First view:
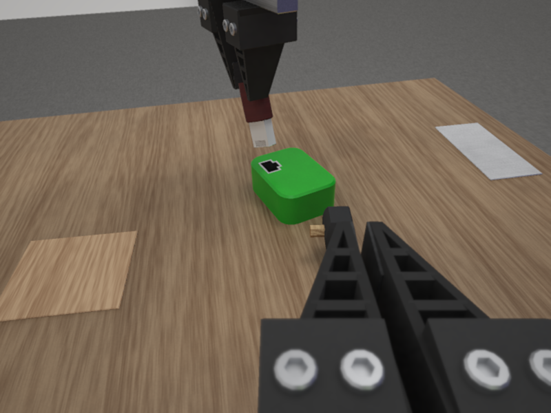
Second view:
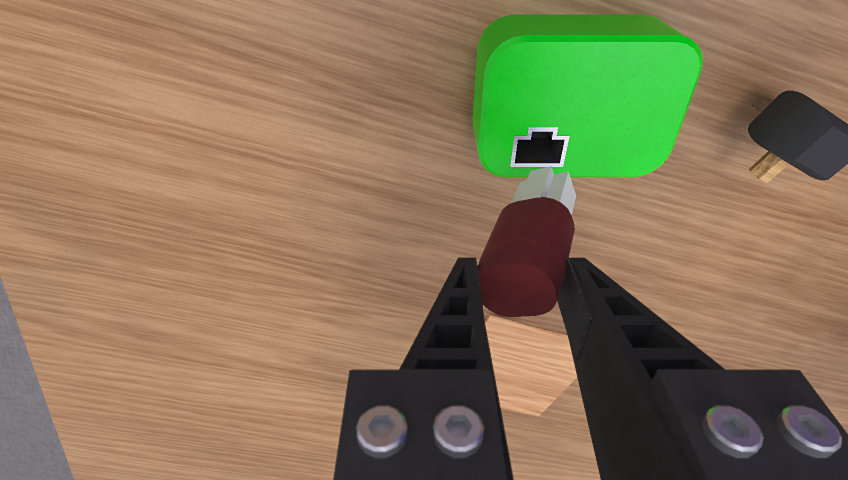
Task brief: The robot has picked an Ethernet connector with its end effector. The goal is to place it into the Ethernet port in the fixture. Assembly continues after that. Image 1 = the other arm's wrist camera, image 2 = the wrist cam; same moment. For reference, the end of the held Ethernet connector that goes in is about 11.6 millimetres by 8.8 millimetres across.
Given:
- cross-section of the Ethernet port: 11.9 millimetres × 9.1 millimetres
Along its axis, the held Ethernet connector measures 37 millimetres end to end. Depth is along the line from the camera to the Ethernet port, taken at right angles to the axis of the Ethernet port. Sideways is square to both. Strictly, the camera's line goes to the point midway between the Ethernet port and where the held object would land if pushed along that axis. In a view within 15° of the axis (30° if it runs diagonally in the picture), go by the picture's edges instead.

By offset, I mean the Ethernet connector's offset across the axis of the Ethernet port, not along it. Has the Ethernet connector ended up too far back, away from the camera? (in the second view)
Yes
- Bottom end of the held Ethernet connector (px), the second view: (547, 188)
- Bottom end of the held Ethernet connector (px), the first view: (265, 145)
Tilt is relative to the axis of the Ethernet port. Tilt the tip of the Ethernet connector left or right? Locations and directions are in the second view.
Left
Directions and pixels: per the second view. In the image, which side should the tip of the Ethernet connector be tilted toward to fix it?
Left
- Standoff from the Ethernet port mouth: 14.3 mm
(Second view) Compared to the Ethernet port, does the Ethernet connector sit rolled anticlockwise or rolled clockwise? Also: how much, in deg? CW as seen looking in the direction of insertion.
Anticlockwise, 26°
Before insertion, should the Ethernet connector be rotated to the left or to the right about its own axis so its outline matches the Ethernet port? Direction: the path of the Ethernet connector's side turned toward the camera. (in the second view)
Right
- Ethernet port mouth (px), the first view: (269, 166)
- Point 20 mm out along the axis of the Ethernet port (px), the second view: (556, 193)
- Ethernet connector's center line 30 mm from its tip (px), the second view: (521, 267)
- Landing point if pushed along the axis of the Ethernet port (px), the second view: (536, 158)
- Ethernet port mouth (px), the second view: (539, 151)
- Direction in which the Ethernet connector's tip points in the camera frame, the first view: [0.20, 0.93, 0.30]
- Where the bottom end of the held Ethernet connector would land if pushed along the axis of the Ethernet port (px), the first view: (266, 167)
